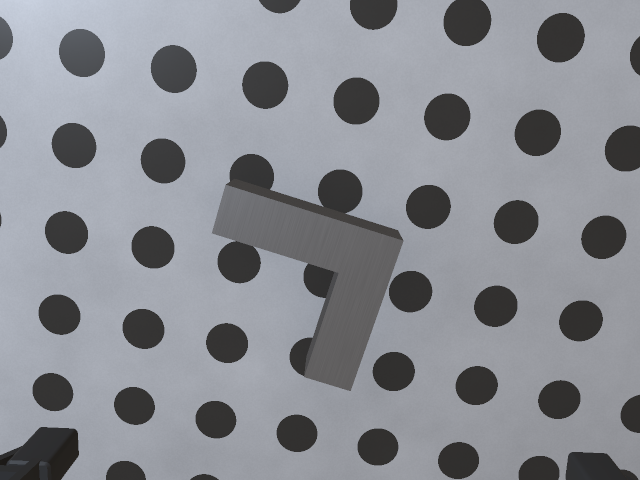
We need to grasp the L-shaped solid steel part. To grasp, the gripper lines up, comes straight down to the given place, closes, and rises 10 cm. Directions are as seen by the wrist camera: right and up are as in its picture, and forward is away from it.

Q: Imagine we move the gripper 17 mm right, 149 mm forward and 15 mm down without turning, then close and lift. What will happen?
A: A finger catches its edge, and pushes it aside.

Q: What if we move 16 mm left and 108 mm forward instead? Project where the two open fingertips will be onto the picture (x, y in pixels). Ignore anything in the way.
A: (145, 352) and (414, 364)

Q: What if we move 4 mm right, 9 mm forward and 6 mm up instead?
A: (111, 403) and (566, 424)

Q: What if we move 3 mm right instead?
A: (93, 442) and (580, 465)
